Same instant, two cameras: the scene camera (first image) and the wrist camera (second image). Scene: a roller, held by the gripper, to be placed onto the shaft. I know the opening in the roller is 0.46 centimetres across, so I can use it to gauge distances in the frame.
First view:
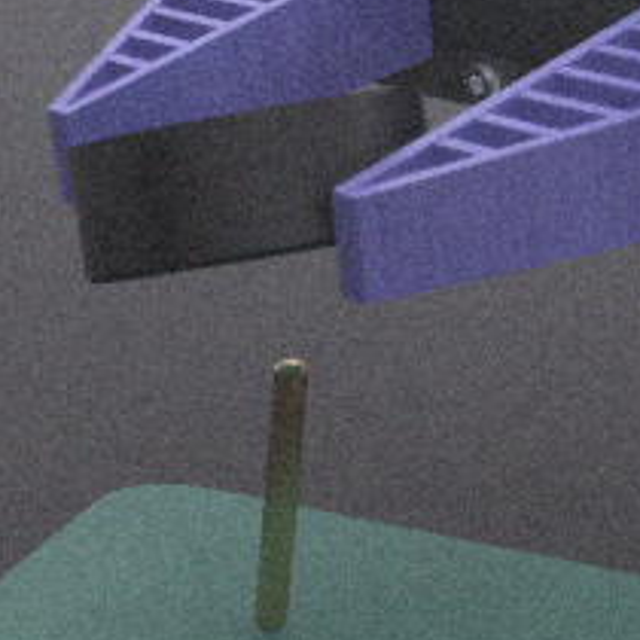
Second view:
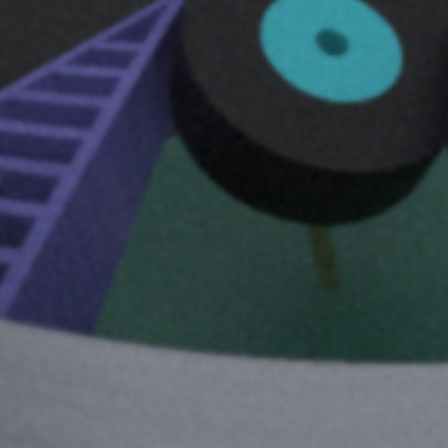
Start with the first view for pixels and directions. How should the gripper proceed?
Swing the roller's back end 14° right and 14° toward the camera, pivoting on its leading end. Shift the roller 4.1 mm right and 4.5 mm away from the camera. Then push it straight on.

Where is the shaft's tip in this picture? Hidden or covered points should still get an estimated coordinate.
(292, 361)

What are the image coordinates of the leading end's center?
(263, 255)

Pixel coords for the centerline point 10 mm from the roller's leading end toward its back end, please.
(248, 164)

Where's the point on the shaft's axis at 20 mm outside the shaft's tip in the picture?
(306, 189)

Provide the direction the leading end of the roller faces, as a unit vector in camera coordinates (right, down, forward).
[0.17, 0.98, 0.05]

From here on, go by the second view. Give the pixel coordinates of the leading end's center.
(305, 107)

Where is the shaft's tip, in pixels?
(311, 192)

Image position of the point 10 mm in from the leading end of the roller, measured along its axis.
(322, 65)

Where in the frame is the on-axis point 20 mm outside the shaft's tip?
(296, 112)

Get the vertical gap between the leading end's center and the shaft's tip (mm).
13.4 mm

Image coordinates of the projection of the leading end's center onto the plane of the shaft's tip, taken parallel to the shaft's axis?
(314, 160)

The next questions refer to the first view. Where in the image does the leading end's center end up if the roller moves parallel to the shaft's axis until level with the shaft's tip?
(254, 371)
